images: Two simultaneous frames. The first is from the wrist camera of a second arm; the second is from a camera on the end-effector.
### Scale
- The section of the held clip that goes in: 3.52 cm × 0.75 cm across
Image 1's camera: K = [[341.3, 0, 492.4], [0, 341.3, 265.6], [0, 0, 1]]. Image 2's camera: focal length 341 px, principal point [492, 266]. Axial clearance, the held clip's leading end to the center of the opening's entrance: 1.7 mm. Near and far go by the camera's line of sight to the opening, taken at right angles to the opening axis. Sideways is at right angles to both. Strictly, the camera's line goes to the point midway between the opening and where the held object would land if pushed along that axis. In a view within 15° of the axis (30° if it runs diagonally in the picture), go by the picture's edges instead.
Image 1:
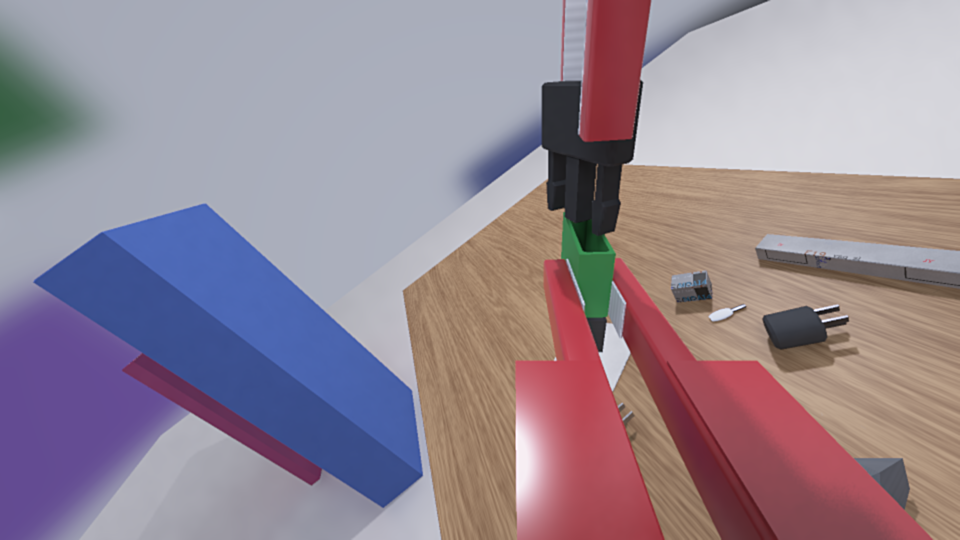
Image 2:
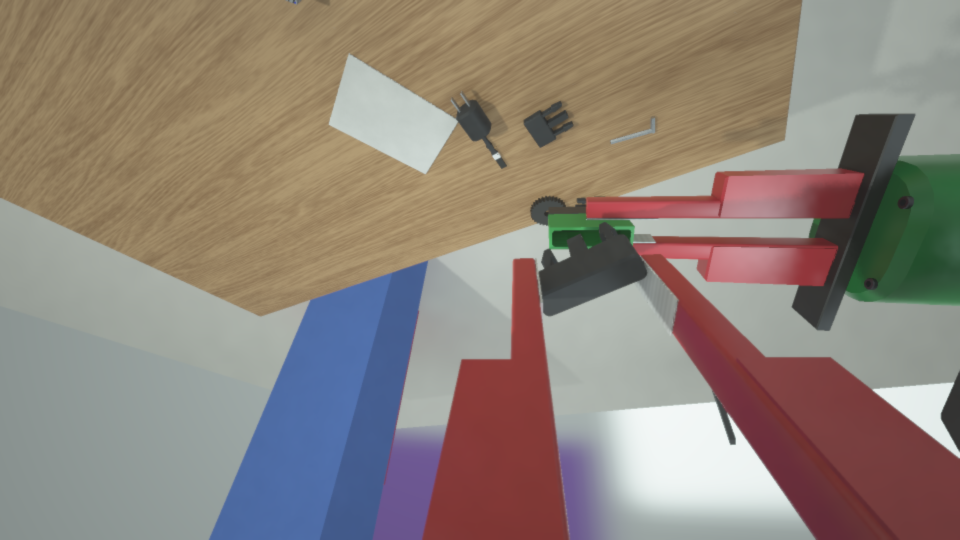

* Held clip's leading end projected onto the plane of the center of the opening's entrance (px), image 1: [577, 223]
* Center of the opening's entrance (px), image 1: [585, 229]
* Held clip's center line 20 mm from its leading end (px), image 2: [581, 259]
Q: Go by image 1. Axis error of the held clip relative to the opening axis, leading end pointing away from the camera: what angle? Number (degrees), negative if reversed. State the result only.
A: +1
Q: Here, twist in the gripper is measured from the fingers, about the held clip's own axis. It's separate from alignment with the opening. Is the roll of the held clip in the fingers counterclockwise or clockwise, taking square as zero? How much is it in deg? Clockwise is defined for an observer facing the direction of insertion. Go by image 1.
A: 27° counterclockwise
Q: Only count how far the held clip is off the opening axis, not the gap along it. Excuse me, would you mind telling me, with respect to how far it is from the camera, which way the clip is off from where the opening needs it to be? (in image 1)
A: Too far from the camera
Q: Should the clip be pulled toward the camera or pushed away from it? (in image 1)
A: pulled
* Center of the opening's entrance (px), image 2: [590, 238]
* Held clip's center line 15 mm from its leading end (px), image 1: [580, 178]
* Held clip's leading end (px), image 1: [578, 218]
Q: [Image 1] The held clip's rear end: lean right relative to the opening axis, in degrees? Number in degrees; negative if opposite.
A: -1
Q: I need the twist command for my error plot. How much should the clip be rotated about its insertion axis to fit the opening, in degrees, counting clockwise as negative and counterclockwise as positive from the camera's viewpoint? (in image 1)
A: -27°
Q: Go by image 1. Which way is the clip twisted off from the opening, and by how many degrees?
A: Counterclockwise, 27°
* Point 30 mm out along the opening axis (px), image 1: [593, 141]
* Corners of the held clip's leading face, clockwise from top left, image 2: [543, 250], [605, 221], [612, 234], [550, 263]
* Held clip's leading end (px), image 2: [576, 243]
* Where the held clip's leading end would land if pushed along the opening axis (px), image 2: [576, 241]
